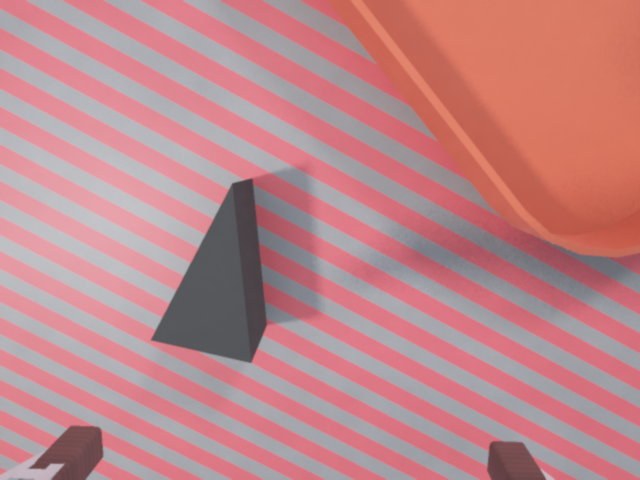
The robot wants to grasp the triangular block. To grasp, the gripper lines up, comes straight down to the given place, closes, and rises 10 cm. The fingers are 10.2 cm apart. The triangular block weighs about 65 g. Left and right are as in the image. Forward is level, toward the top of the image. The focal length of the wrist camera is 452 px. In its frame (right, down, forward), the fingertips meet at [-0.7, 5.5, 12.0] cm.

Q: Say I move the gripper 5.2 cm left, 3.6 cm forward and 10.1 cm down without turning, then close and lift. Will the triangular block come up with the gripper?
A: Yes
